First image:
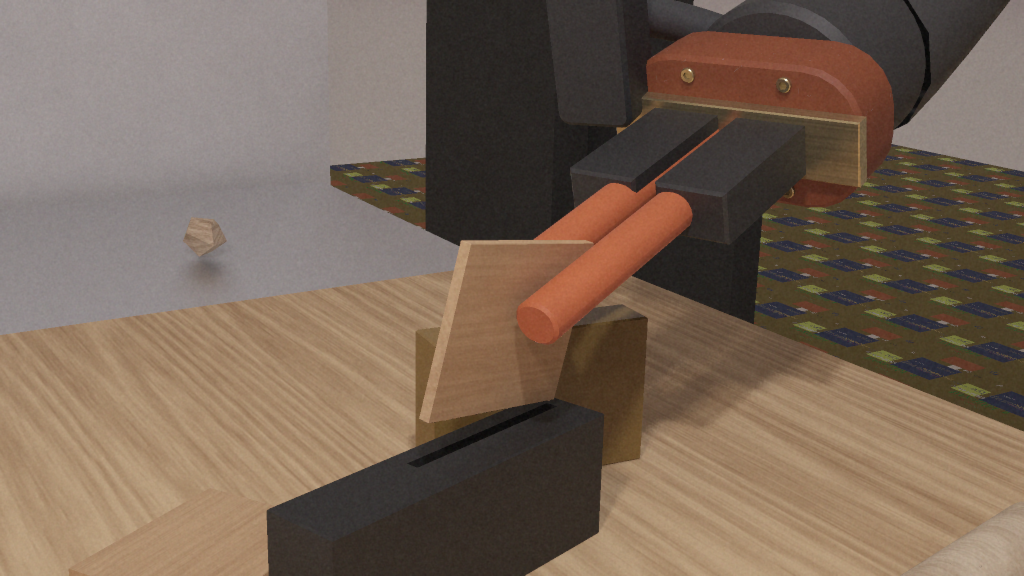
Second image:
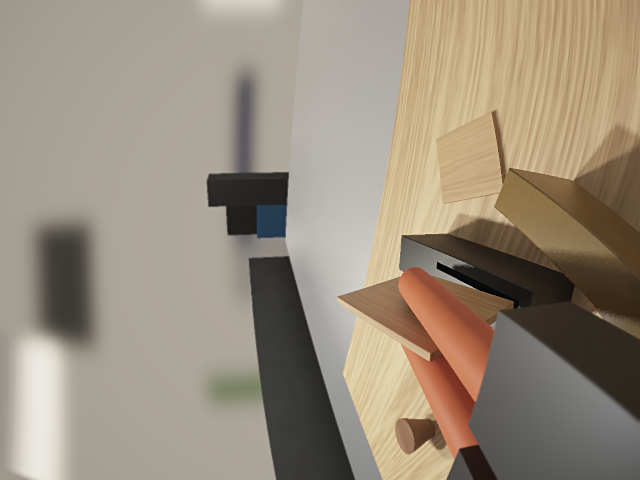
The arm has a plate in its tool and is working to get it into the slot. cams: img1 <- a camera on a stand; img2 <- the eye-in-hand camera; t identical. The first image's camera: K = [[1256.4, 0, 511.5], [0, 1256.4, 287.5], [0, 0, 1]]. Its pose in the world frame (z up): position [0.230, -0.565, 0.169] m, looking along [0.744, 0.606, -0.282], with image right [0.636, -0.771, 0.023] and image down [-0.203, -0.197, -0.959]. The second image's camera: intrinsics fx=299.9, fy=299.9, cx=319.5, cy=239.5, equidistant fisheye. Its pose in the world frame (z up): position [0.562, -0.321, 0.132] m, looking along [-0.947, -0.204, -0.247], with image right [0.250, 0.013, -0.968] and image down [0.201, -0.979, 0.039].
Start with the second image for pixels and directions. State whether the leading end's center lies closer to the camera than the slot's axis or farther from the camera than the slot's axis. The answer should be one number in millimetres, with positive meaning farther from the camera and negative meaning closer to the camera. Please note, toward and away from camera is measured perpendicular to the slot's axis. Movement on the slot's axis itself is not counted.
0.5

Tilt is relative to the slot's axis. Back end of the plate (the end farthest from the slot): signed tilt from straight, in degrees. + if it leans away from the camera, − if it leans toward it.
-7°

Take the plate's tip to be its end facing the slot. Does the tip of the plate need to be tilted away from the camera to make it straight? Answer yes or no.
no

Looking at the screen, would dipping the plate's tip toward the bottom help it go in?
Yes

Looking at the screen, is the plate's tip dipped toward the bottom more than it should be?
No

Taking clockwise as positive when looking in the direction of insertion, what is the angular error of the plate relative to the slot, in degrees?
-3°

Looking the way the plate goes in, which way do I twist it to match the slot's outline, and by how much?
Clockwise, 3°

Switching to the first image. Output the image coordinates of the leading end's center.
(490, 408)

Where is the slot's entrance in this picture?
(486, 433)

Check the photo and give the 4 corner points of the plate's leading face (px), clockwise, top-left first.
(418, 419), (544, 395), (553, 399), (428, 424)

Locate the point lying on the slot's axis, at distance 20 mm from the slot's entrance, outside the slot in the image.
(487, 362)

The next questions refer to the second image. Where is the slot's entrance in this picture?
(472, 282)

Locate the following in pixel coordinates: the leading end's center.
(459, 287)

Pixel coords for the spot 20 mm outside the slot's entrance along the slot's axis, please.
(437, 288)

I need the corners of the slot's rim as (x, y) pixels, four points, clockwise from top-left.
(437, 261), (519, 301), (517, 310), (436, 268)

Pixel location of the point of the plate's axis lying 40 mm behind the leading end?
(388, 318)

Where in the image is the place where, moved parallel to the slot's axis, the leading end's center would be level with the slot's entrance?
(471, 285)

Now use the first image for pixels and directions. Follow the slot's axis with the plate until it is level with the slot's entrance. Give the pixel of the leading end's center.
(490, 434)

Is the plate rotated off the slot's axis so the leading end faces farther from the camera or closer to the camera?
Closer

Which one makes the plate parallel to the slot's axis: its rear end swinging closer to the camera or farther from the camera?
Closer
